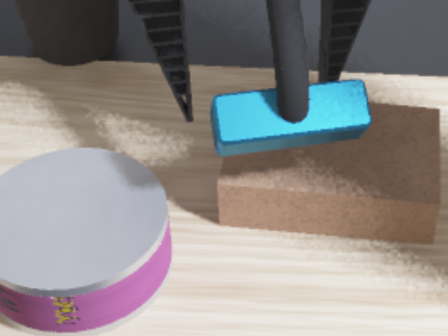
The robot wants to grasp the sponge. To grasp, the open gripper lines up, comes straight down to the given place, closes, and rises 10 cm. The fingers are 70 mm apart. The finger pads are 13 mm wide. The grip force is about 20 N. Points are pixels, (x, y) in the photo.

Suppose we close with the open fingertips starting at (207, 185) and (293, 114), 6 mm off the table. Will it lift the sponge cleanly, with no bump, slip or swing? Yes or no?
No
